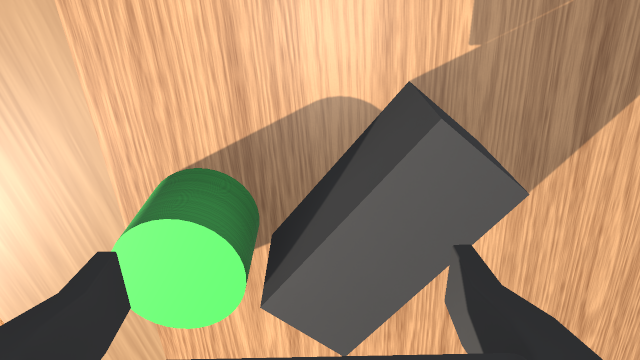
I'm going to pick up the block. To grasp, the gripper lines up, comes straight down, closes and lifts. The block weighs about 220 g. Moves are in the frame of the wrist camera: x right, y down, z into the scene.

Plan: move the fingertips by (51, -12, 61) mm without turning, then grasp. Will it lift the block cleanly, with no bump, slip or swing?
No

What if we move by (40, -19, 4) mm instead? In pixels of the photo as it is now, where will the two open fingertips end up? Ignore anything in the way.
(259, 216) and (574, 210)

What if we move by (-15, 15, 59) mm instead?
(150, 284) and (373, 279)
